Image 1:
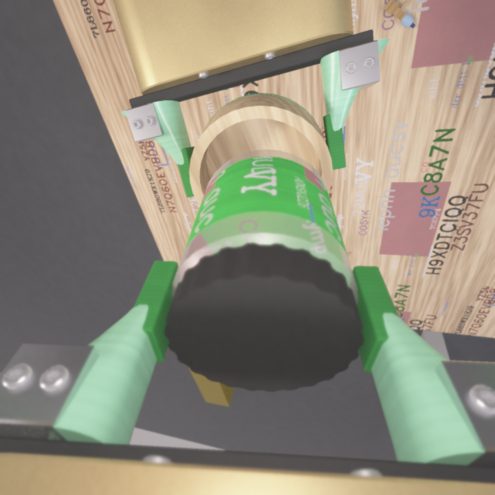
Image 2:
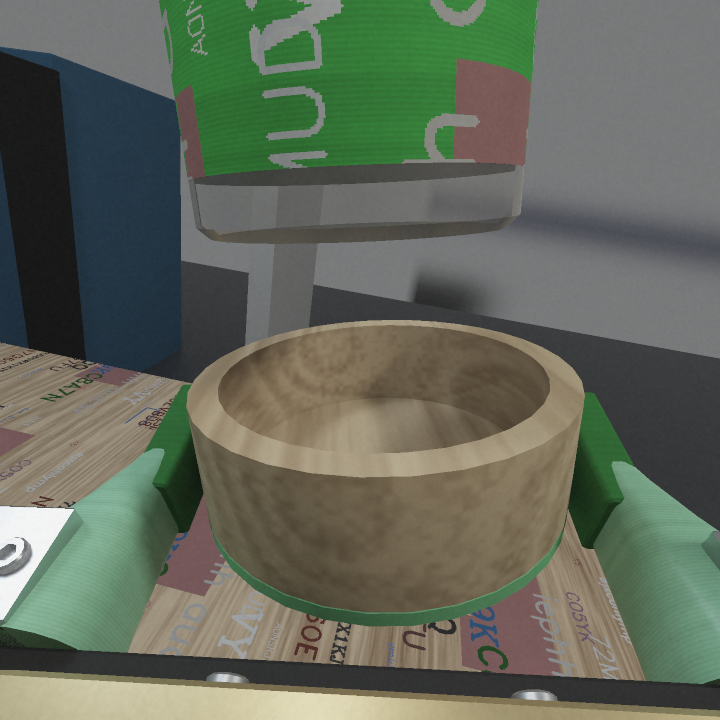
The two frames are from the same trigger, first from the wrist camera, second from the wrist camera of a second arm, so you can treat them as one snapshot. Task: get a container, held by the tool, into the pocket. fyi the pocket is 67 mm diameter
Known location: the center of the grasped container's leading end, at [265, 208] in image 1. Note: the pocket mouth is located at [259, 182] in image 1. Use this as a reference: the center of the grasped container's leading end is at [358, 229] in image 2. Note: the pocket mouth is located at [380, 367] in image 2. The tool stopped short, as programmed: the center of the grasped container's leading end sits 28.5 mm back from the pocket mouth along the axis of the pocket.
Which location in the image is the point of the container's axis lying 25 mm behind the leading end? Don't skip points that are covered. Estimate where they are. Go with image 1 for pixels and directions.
[264, 240]

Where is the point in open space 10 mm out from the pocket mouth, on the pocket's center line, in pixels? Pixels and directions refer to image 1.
[259, 190]

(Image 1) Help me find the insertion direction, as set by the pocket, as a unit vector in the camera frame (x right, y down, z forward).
[0.06, -0.63, 0.78]

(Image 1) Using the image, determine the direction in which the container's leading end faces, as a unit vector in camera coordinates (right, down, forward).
[0.06, -0.63, 0.77]

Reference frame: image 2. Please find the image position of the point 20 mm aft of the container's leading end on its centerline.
[353, 111]

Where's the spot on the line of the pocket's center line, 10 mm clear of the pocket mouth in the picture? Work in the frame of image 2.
[379, 322]

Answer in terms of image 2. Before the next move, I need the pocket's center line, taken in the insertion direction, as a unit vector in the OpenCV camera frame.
[0.04, 0.94, 0.34]

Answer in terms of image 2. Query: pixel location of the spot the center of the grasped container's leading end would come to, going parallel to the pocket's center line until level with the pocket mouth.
[363, 367]

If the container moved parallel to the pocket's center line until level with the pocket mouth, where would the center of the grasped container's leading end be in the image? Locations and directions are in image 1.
[266, 181]

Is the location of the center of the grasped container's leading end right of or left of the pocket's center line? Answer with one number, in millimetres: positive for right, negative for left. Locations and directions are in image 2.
-3.6

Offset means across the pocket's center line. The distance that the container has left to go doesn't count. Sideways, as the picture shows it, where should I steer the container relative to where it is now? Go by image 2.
Further right

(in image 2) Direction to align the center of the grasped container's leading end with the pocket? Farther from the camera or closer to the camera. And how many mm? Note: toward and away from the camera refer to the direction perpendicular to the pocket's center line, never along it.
0.4 mm closer
